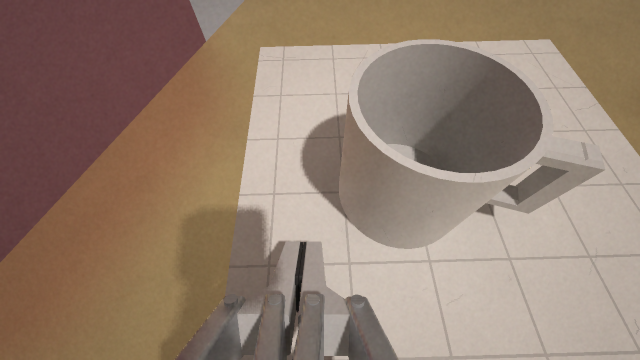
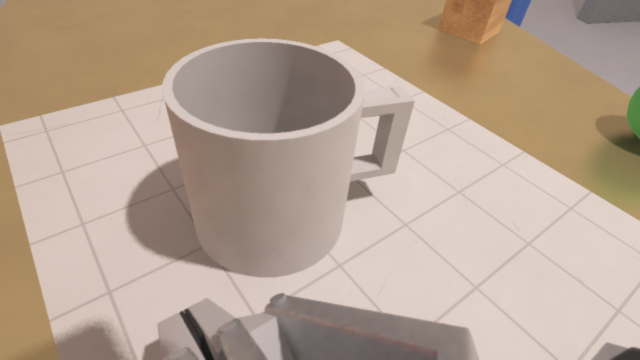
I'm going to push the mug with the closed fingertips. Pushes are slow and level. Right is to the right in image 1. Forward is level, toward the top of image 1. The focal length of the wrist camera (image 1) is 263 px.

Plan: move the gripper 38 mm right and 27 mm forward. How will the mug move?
It slides along with almost no turn.
